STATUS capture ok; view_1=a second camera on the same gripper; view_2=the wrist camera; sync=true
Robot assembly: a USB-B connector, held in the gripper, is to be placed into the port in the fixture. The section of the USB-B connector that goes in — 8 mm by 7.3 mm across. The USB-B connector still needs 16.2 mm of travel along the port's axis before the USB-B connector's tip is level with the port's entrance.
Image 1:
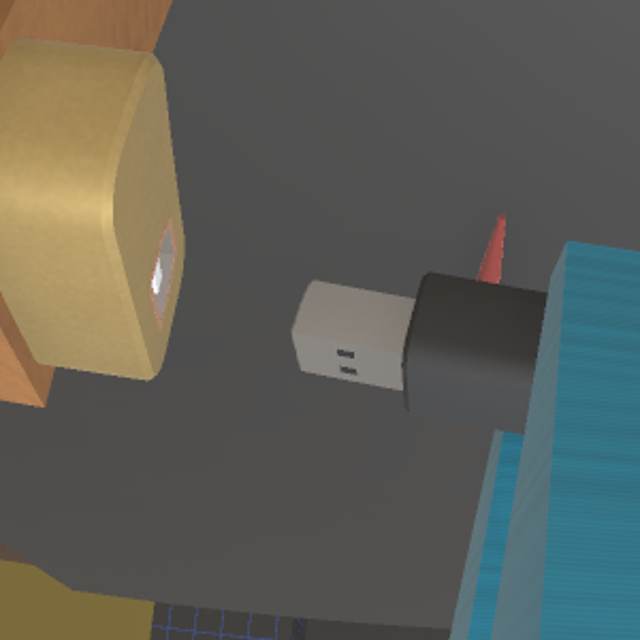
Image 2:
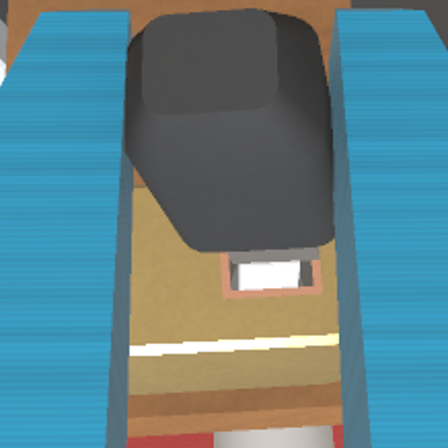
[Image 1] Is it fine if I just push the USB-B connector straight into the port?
Not yet. Tilt the USB-B connector's rear end 3 degrees toward the top of the picture and 11 degrees away from the viewer, pivoting on its tip. Twist it 3 degrees anticlockwise, as seen from its rear end. Move the USB-B connector 3 mm toward the top of the picture and 2 mm away from the viewer. Then slide it straight in.
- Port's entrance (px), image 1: (163, 271)
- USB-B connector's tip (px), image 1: (304, 322)
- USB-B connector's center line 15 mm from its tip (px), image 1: (442, 348)
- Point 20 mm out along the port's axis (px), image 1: (343, 296)
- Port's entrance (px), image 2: (269, 252)
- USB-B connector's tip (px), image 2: (275, 224)
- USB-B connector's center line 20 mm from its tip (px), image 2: (248, 157)
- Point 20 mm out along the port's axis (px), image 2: (275, 169)
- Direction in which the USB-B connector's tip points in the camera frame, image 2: [0.13, 0.42, 0.90]
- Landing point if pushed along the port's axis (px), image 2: (270, 287)
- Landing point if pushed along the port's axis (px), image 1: (156, 301)
